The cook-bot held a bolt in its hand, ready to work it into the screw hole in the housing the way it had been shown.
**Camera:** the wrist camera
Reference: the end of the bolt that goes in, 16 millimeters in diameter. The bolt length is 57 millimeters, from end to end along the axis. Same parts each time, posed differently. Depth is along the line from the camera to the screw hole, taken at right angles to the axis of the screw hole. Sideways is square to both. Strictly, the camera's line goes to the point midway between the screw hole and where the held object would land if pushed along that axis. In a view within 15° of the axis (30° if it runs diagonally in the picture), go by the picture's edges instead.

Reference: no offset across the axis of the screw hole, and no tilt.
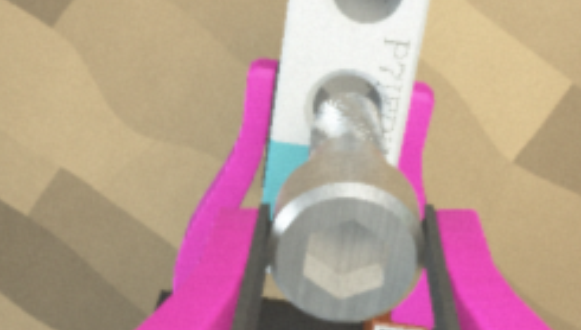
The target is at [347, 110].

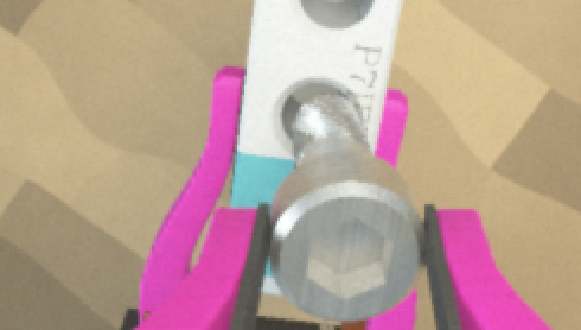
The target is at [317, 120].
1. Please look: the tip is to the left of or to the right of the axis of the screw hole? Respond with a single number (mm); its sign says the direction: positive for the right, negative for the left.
2.2

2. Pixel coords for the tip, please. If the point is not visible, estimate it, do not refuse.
[327, 125]

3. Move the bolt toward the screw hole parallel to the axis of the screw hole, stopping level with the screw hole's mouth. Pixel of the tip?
[327, 125]

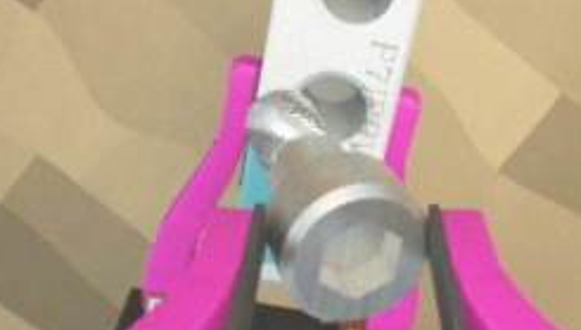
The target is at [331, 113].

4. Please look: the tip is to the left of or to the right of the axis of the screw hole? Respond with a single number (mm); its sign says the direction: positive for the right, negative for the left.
-10.9

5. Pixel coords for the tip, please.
[280, 121]

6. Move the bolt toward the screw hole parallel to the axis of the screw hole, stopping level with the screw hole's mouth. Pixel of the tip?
[282, 113]

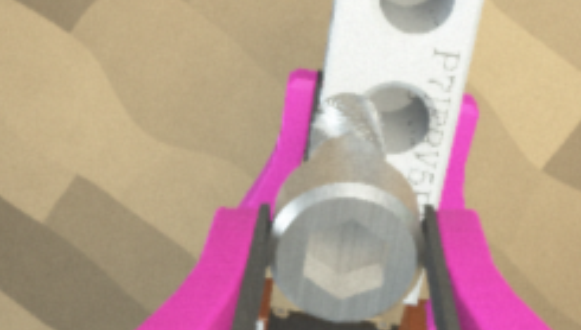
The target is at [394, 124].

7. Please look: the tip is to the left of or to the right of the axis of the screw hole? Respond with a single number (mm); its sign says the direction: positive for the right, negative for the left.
-10.3

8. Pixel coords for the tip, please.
[347, 124]

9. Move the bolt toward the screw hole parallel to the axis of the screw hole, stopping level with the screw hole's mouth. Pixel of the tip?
[347, 121]

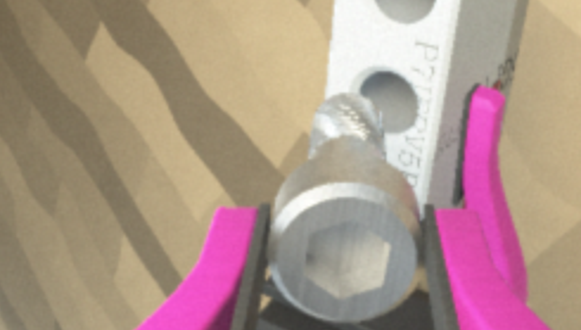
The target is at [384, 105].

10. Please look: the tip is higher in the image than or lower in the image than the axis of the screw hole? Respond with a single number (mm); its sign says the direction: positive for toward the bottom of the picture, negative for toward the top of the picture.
-1.5

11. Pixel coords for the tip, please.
[347, 124]

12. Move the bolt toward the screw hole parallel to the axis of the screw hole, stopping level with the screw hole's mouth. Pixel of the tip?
[384, 98]

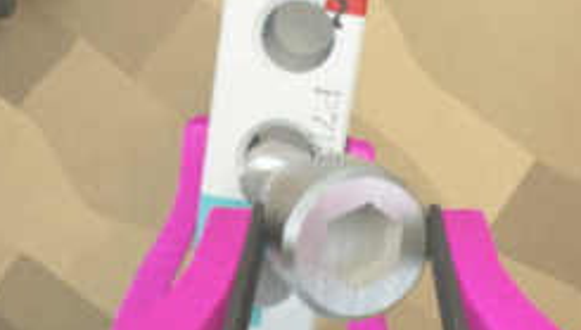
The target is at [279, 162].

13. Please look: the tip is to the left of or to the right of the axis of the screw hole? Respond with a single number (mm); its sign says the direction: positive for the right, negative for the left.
-0.7

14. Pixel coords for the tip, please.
[272, 175]

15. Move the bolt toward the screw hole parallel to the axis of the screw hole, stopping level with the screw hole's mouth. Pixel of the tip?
[274, 169]

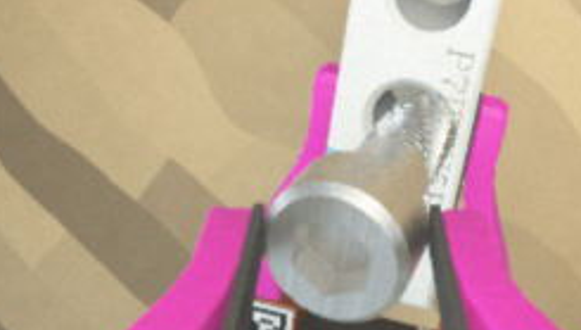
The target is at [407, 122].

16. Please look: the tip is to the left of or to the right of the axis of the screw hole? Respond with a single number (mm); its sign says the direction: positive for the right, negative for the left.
3.5

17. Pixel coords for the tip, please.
[422, 126]

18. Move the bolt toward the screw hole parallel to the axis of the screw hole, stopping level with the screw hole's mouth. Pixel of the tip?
[423, 123]
